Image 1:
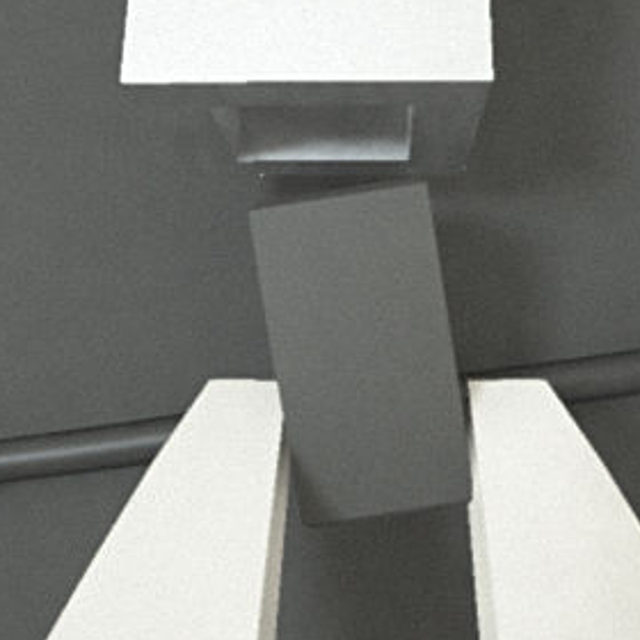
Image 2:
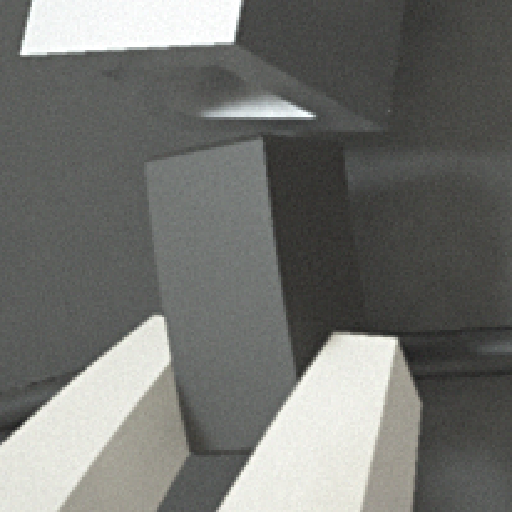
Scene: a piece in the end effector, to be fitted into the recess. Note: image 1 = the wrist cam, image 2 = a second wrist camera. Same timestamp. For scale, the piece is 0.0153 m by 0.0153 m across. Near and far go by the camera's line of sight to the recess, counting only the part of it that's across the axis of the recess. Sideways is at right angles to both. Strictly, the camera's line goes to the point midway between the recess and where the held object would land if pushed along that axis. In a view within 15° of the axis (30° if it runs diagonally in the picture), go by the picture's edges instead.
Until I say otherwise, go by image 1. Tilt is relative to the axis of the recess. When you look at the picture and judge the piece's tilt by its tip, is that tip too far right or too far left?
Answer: The tip is too far left.
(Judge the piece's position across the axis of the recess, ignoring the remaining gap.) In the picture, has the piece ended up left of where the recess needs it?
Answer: No
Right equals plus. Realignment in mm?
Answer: -2.0 mm
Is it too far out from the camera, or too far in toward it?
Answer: Too far out from the camera, 5.5 mm.
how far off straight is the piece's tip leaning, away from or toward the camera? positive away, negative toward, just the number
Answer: -11°
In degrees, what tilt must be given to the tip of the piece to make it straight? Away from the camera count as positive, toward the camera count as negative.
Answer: +11°
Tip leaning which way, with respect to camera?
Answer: Toward the camera.
